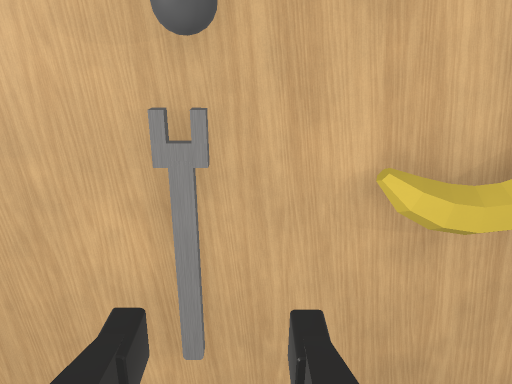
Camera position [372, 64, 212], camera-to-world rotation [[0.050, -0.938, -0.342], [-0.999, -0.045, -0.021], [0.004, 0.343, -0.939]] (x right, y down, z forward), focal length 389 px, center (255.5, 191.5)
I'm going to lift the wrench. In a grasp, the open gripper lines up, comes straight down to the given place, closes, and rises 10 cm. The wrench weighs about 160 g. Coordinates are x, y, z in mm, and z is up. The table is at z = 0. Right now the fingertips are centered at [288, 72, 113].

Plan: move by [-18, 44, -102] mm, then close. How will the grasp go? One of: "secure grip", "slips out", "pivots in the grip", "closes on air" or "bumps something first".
closes on air
